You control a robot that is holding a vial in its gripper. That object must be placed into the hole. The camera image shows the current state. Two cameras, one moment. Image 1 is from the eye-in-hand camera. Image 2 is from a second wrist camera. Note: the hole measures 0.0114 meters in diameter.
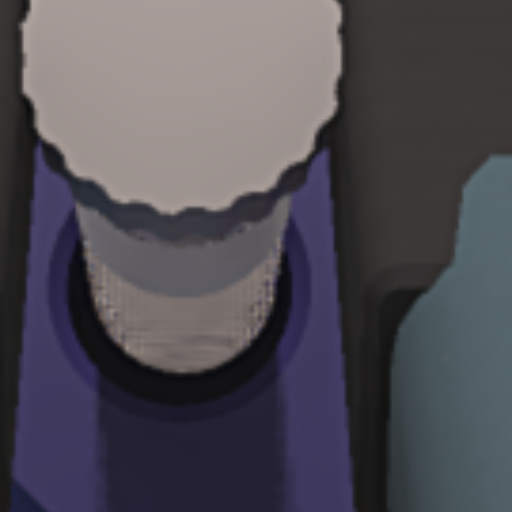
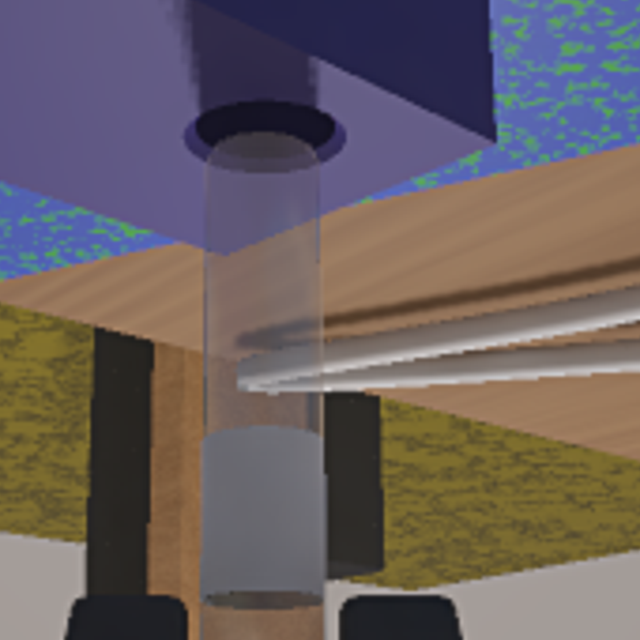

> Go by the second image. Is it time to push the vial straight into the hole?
Yes. It's lined up and straight, so guide it straight in.
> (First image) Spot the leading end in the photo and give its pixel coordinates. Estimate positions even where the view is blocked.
(183, 279)
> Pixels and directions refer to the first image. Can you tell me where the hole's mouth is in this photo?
(179, 285)
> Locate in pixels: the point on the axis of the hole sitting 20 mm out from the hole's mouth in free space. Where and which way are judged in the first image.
(179, 209)
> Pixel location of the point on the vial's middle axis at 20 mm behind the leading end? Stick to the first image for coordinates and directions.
(182, 203)
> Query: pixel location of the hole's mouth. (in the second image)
(265, 138)
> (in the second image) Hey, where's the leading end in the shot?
(262, 155)
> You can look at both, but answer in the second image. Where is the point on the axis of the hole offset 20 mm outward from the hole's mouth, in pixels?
(265, 375)
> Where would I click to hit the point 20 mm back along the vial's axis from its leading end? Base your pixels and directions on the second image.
(263, 393)
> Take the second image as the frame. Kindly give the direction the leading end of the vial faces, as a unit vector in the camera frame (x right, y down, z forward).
[0.00, -0.95, 0.32]
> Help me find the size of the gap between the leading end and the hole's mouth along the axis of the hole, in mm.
1.4
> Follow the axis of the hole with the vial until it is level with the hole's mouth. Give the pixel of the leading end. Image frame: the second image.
(262, 139)
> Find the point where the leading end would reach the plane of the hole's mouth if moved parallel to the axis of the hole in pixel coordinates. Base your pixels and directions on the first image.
(183, 284)
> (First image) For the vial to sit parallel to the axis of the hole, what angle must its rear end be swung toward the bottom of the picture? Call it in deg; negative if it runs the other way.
0
